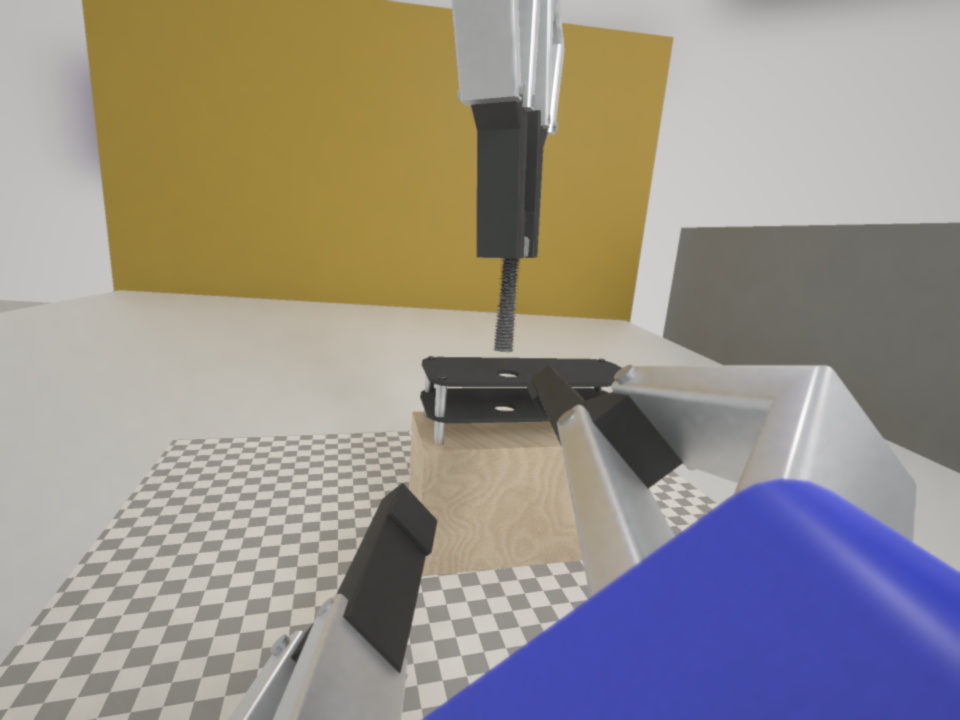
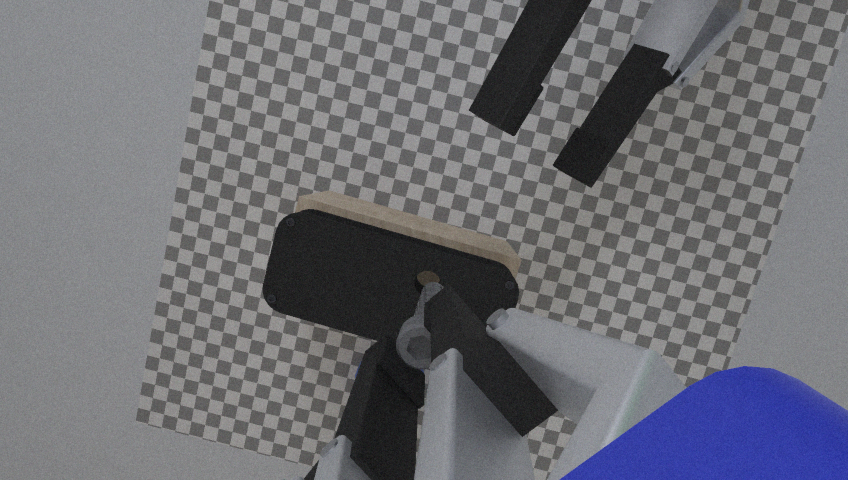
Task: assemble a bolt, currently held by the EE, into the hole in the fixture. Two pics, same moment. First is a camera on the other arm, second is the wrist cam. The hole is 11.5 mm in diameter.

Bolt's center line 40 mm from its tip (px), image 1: (510, 266)
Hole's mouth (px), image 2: (427, 284)
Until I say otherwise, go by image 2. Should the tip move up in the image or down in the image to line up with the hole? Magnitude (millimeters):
Up, 1.2 mm
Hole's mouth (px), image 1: (507, 373)
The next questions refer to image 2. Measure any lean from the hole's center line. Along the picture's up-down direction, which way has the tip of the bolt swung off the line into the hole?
Upward
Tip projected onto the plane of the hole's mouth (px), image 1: (501, 373)
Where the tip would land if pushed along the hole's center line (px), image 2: (434, 286)
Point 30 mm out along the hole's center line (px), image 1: (513, 312)
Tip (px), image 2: (433, 292)
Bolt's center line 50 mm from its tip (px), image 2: (421, 343)
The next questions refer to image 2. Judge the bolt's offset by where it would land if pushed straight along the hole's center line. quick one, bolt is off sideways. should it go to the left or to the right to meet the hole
to the left
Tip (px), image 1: (503, 350)
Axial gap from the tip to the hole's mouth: 11.2 mm
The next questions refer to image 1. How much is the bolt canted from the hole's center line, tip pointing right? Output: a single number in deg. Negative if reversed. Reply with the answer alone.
0.3
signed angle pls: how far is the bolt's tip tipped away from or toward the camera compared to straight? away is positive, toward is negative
-5.6°
